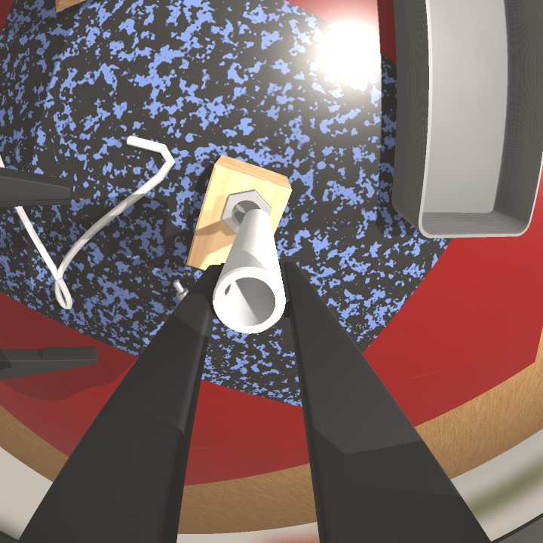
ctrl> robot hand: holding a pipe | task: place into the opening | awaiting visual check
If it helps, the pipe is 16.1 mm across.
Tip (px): (256, 222)
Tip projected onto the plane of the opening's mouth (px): (256, 217)
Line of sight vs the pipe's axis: 8.8°

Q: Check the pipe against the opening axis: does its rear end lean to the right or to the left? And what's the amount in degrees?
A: 1.3° left

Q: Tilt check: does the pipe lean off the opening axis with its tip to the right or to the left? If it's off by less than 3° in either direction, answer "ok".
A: ok
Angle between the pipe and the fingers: 9.2°
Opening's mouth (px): (246, 214)

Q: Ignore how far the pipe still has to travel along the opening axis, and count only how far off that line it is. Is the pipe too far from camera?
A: Yes

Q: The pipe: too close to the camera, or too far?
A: Too far

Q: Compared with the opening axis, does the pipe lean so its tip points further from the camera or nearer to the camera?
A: Further
